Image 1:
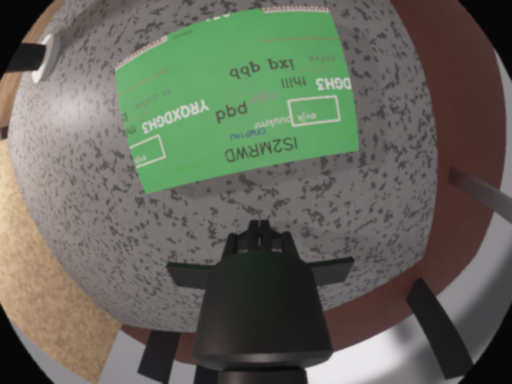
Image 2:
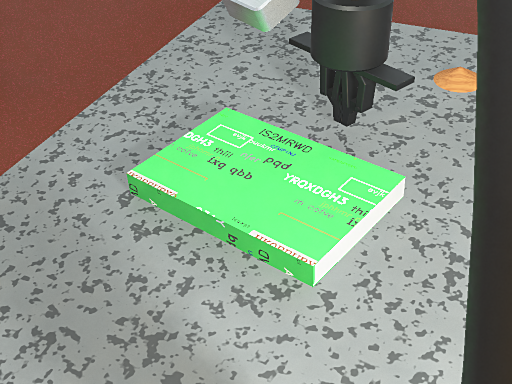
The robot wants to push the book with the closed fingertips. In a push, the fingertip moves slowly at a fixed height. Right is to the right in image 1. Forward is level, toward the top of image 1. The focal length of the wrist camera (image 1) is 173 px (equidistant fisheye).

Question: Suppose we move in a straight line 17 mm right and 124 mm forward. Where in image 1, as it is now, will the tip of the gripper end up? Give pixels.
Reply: [282, 83]

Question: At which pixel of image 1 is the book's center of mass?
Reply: [227, 89]

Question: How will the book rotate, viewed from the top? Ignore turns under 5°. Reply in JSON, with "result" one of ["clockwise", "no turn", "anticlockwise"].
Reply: {"result": "anticlockwise"}
